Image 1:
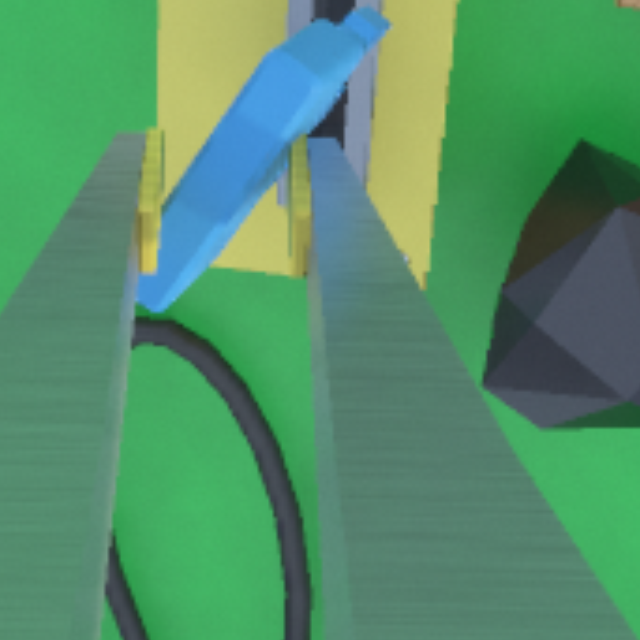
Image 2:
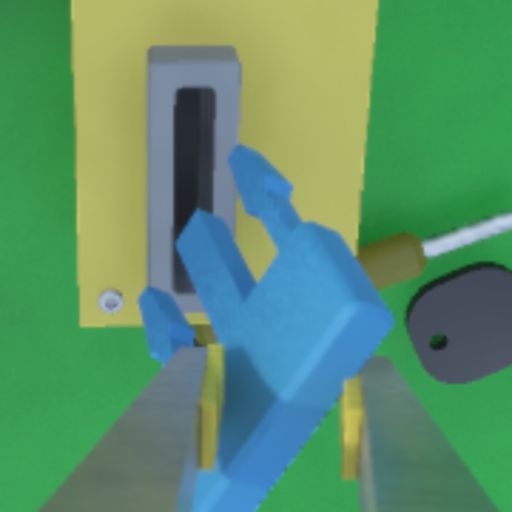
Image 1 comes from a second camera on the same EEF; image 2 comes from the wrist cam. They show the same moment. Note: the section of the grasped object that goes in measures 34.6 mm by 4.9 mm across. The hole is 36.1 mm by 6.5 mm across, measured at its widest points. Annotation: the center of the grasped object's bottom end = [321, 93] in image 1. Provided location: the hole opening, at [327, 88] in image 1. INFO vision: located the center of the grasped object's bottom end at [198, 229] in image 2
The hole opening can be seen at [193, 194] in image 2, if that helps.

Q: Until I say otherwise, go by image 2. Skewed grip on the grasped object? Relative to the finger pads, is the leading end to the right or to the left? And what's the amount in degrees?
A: left, 19°
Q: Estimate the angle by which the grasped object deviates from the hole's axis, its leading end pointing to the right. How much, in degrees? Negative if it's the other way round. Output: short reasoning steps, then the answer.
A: Leading end at [198, 229]
30 mm back along its center line: [251, 340]
If it were straight, that would be at [217, 322]
The difference has a component of 30.3 px to the right
At about 7.25 px/mm, that's 30.3 / 7.25 = 4.2 mm
Its tail end leans asin(4.2 / 30) = 8° that way, so its leading end points to the left
Answer: -8
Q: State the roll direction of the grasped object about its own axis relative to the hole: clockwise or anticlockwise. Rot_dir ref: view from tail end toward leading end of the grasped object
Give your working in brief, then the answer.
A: Across its leading end, its midline runs from [149, 306] to [251, 148]
Matched to the hole, that would run from [194, 311] to [202, 140]
So it's rolled about 30° clockwise
Answer: clockwise
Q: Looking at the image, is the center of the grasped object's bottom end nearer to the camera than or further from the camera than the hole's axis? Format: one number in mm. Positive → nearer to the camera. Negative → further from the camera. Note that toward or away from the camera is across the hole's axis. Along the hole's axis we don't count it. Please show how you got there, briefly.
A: Image 2: leading end at [198, 229], hole at [193, 194]
Image 1: leading end at [321, 93], hole at [327, 88]
Let g be the gap along the axis, d the offset away from image 2's camera, and s the offset to the right in image 2
s ≈ -0.3 mm
In image 2 it looks 5.5 mm out along the axis: 0.41 g + 0.91 d = 5.5
In image 1 it looks 1.1 mm out along the axis: 0.37 g - 0.85 d + 0.37 s = 1.1
Solving: g = 8.4 mm, d = 2.2 mm
Answer: -2.2
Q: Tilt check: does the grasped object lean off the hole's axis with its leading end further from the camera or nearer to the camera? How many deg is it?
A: nearer, 8°
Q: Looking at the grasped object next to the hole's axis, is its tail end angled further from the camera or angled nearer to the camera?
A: further
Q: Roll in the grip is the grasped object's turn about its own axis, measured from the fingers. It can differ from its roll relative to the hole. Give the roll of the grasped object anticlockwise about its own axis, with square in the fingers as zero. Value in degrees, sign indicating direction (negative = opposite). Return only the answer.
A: -32
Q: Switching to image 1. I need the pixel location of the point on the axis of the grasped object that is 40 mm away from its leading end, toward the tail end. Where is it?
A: [235, 168]
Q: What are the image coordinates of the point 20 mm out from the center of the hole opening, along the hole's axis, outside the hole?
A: [312, 137]
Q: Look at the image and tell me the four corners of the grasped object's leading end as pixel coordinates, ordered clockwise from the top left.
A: [366, 3], [392, 23], [279, 179], [254, 160]
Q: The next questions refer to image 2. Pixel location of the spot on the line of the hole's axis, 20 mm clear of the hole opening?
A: [204, 249]
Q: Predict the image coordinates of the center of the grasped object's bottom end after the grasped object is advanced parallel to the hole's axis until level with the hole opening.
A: [194, 207]
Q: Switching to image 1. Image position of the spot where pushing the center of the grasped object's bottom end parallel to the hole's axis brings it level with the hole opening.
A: [327, 74]
